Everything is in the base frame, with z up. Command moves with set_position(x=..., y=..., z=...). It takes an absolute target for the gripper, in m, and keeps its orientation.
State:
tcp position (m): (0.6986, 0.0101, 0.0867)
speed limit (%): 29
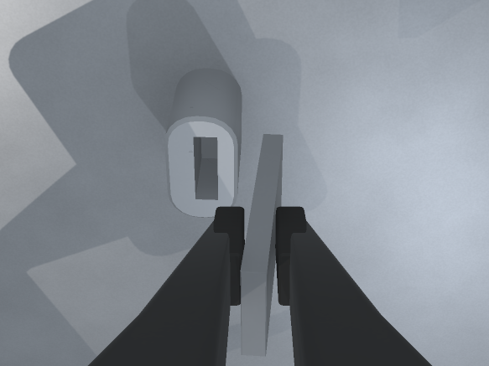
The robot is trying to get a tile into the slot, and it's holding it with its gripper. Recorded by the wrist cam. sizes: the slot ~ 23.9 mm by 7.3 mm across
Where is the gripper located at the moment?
(0.6986, 0.0101, 0.0867)

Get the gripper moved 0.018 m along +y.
set_position(x=0.6986, y=0.0281, z=0.0867)

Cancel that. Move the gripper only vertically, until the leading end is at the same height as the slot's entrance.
set_position(x=0.6986, y=0.0101, z=0.0596)
